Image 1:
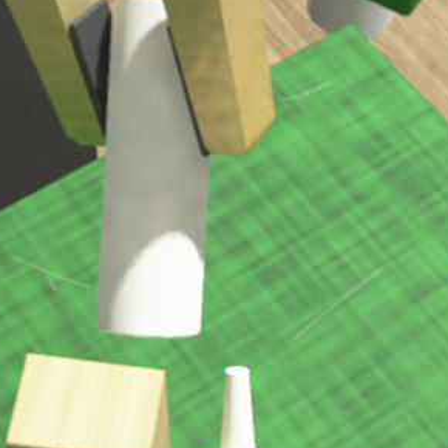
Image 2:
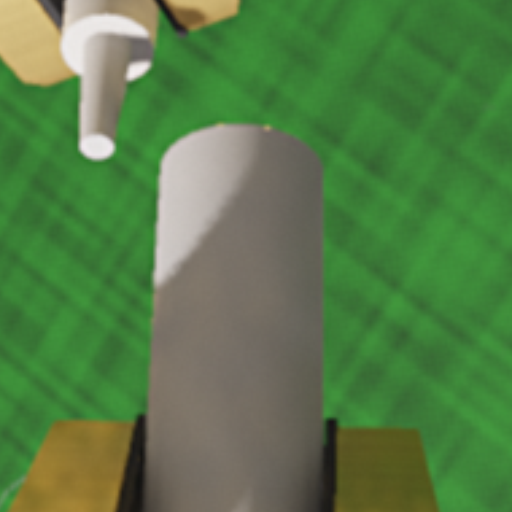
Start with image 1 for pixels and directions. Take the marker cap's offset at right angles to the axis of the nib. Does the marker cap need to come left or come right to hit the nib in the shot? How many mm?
Right, 10 mm

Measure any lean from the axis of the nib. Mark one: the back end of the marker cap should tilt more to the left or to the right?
left

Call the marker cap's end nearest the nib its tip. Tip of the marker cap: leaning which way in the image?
Left

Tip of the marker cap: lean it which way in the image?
Right

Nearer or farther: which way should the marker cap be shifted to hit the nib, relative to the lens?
Nearer

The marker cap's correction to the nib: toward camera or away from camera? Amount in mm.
Toward camera, 5 mm.

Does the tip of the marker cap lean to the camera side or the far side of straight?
It leans to the camera side, by 7°.

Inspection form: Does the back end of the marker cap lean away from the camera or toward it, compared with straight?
The back end leans 7° away from the camera.
